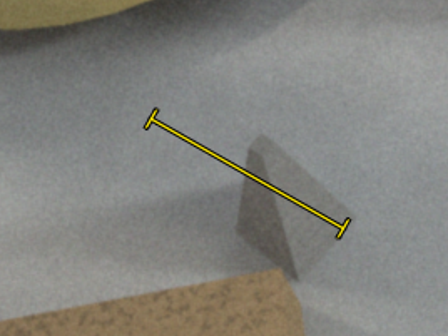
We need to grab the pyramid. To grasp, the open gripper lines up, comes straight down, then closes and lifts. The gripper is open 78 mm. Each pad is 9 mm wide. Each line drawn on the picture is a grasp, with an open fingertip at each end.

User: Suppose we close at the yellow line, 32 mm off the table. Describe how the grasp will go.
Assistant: It's held firmly, and lifts cleanly.
